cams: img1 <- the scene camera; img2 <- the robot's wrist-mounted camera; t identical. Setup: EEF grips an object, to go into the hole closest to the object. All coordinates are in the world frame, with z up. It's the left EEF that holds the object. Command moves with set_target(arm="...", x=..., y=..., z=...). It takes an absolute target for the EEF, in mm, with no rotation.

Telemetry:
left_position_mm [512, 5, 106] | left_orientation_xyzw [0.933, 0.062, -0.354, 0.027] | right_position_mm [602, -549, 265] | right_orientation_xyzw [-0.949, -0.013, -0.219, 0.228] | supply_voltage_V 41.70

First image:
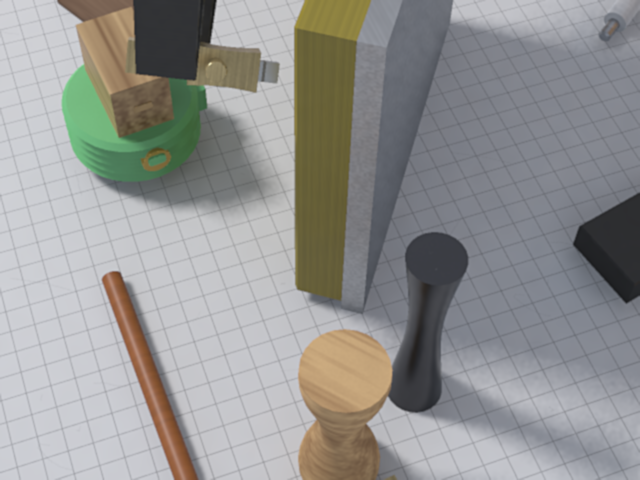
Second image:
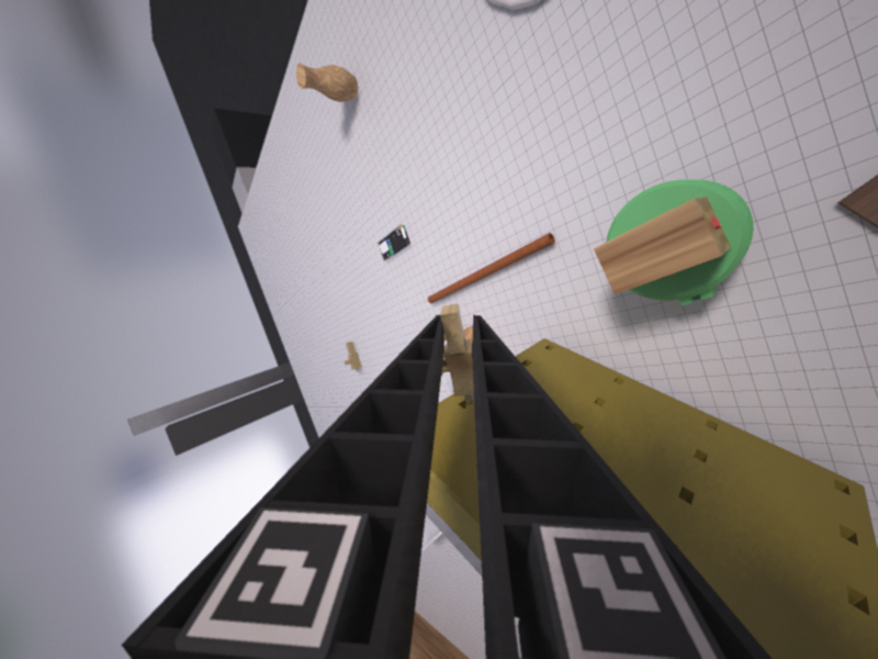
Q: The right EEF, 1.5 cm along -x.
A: set_target(arm="right", x=587, y=-549, z=265)
